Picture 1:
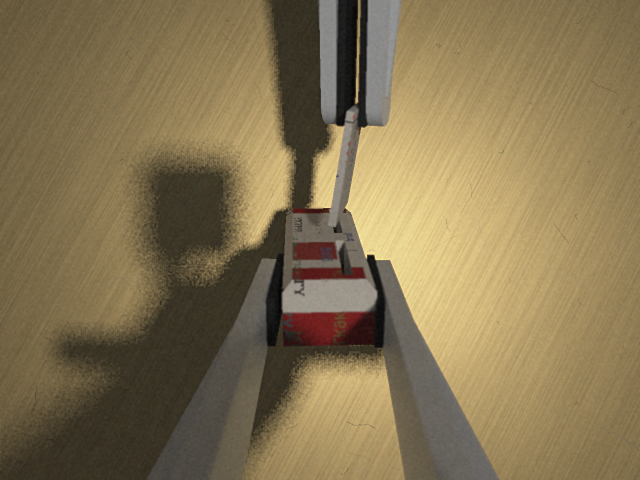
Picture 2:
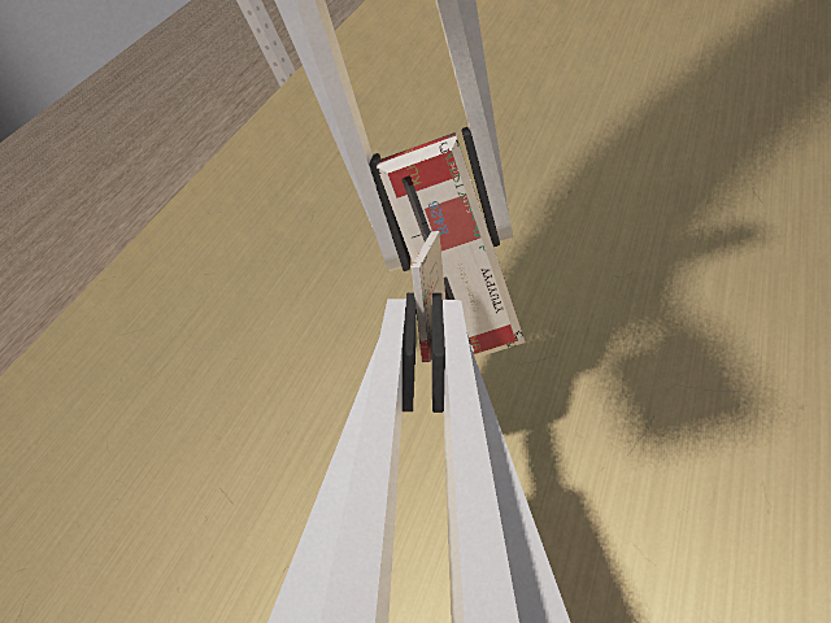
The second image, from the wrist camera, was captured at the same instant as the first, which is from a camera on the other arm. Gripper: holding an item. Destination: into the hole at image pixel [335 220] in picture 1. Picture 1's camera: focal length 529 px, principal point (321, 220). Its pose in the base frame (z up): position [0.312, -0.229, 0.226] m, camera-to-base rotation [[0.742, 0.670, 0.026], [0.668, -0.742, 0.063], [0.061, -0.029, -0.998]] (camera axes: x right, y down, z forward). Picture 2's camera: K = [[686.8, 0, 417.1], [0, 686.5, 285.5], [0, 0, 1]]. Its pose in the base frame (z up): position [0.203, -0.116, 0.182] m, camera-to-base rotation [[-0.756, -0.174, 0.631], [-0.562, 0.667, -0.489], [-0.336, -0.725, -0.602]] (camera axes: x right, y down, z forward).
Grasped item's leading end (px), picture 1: (338, 213)
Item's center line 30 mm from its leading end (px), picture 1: (355, 113)
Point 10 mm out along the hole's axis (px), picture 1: (336, 191)
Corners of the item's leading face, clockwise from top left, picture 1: (341, 201), (347, 202), (335, 227), (327, 226)
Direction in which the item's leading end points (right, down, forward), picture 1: [-0.15, 0.93, 0.35]
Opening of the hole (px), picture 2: (456, 315)
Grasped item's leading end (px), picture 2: (439, 273)
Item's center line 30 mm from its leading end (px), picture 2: (422, 312)
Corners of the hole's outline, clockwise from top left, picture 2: (438, 279), (446, 276), (473, 350), (465, 353)
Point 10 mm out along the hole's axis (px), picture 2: (457, 328)
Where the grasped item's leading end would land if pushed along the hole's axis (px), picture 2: (439, 265)
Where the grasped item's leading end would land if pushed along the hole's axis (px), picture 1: (338, 237)
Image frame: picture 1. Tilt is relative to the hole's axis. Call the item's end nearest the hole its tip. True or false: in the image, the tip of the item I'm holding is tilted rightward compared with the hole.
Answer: False
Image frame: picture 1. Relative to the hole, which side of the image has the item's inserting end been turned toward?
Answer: Left
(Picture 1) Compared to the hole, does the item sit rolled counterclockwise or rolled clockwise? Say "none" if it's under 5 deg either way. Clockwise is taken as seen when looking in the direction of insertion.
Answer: Clockwise
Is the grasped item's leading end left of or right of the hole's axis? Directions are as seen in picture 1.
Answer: Right
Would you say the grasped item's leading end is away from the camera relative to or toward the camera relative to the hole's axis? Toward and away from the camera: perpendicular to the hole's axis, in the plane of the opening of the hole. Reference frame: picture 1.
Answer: Toward
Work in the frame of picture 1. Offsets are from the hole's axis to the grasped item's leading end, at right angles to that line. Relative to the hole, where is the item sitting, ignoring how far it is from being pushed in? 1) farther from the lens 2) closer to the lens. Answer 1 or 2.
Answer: 2
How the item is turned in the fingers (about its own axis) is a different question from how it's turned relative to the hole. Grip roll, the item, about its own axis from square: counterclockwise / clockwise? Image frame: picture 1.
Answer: Counterclockwise
